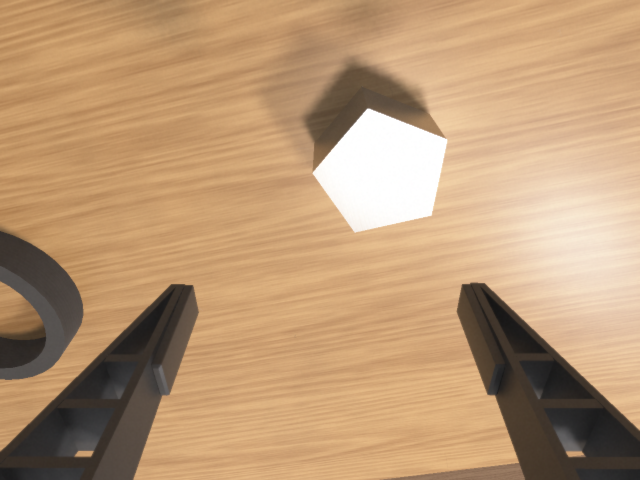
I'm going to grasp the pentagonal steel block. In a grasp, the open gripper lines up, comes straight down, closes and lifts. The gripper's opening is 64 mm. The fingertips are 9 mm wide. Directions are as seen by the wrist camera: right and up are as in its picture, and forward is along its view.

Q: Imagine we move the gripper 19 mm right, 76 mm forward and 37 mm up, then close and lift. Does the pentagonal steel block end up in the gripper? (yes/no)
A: no
